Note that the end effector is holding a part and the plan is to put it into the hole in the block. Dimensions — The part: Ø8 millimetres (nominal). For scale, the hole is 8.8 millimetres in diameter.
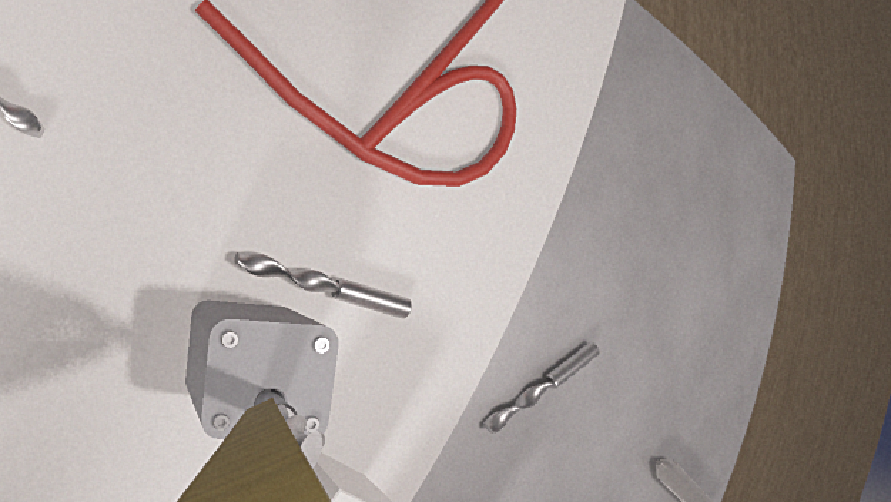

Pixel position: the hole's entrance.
(270, 404)
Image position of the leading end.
(268, 405)
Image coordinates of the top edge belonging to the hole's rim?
(270, 389)
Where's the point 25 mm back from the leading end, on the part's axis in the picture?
(278, 417)
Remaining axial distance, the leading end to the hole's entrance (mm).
1 mm
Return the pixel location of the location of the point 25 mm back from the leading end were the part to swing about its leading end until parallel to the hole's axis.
(293, 435)
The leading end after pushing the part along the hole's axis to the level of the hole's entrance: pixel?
(267, 404)
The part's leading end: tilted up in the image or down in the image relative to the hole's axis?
Down
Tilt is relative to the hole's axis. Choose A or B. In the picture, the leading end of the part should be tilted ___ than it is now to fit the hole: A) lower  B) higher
B
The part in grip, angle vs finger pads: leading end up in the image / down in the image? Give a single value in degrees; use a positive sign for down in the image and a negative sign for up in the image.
13
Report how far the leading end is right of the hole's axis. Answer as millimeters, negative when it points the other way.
-1
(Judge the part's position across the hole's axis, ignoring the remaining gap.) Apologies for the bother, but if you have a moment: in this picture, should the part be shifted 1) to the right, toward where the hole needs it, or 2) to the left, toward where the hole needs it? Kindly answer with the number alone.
1
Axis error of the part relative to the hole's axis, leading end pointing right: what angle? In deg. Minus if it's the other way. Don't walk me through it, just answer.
8
